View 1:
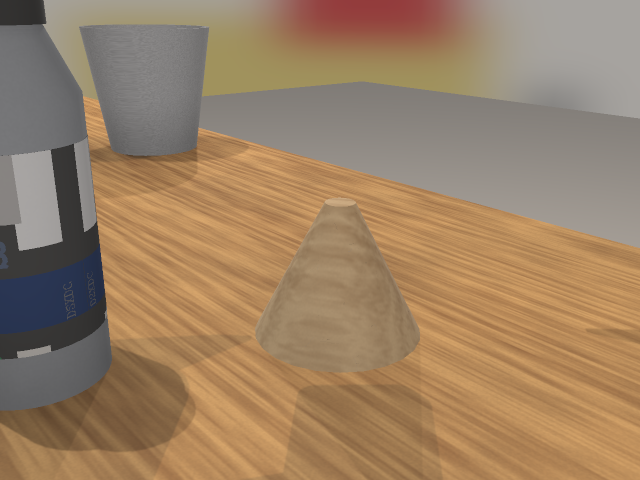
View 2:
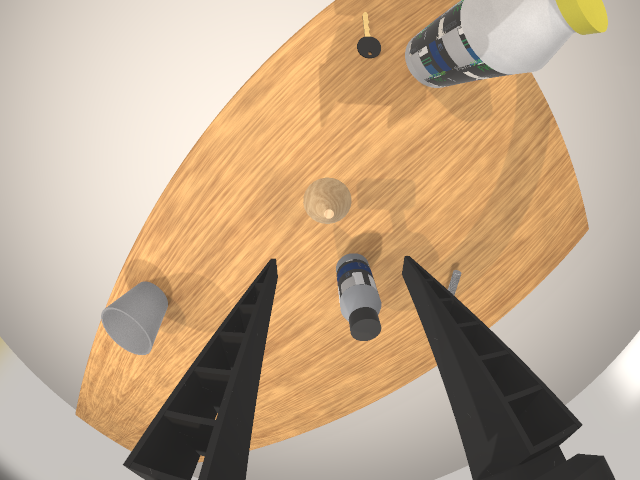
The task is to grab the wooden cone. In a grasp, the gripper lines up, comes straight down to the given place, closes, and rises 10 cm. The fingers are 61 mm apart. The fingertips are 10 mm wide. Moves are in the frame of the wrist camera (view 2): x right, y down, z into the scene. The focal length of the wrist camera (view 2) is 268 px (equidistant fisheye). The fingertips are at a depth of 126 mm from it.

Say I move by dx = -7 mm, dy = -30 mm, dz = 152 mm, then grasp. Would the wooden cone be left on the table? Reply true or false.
true

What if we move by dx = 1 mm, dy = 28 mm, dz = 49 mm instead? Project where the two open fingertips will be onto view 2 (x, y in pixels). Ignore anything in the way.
[291, 302] and [381, 300]

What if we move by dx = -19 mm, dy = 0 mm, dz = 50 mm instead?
[261, 259] and [352, 258]

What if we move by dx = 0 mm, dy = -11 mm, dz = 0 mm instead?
[276, 244] and [403, 242]

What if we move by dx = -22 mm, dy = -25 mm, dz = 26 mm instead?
[247, 220] and [352, 218]

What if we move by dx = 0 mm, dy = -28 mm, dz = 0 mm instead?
[277, 209] and [402, 208]

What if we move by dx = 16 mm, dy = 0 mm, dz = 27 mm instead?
[311, 263] and [414, 260]

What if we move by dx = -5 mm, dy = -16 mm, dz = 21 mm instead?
[274, 235] and [384, 233]

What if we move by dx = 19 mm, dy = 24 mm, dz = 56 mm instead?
[317, 294] and [403, 291]
